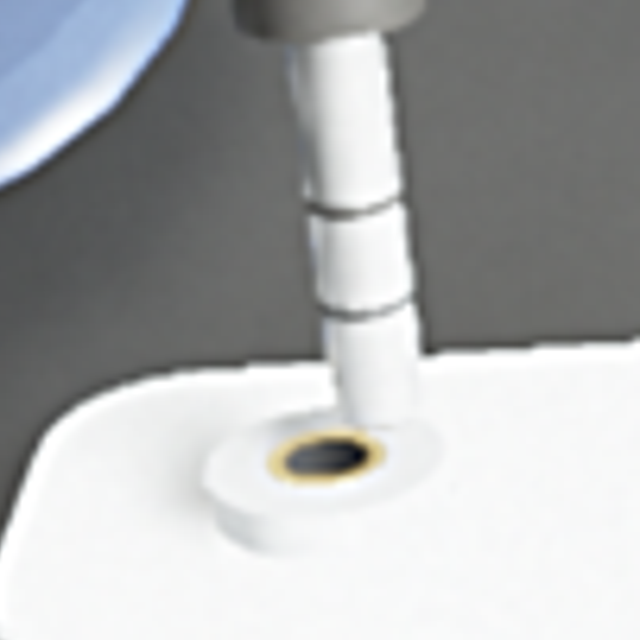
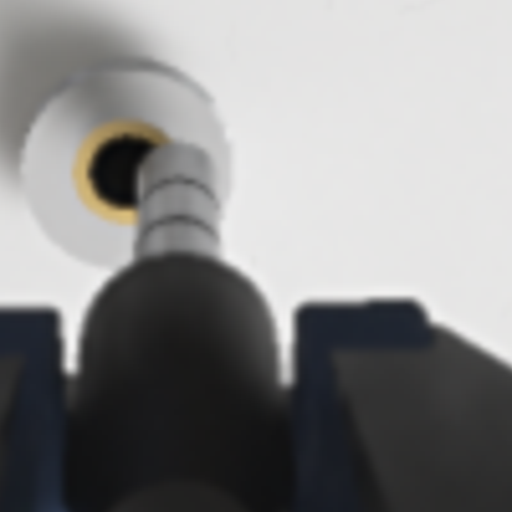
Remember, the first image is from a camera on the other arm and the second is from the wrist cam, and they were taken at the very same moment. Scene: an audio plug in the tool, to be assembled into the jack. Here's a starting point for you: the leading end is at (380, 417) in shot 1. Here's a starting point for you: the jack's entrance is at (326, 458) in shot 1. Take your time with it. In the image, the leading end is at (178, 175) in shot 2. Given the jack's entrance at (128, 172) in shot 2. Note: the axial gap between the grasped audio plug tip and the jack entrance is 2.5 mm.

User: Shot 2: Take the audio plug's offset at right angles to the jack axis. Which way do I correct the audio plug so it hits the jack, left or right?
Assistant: left

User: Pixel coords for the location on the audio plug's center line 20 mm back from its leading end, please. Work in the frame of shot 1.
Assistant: (347, 154)

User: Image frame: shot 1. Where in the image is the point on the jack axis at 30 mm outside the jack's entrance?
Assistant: (272, 57)

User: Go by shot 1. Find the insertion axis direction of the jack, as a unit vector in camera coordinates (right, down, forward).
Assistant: [0.07, 0.87, 0.49]

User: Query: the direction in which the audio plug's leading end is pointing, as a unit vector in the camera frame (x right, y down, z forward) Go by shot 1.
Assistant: [0.07, 0.87, 0.49]

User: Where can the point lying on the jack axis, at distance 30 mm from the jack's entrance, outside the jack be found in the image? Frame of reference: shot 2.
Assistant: (114, 338)

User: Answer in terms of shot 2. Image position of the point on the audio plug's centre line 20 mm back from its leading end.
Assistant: (178, 279)

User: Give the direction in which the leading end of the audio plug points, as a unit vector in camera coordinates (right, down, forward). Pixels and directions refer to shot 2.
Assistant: [-0.05, -0.19, 0.98]

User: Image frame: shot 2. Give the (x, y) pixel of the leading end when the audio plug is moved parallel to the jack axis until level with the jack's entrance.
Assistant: (178, 164)

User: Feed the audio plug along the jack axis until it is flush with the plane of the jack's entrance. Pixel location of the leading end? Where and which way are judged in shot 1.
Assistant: (383, 448)
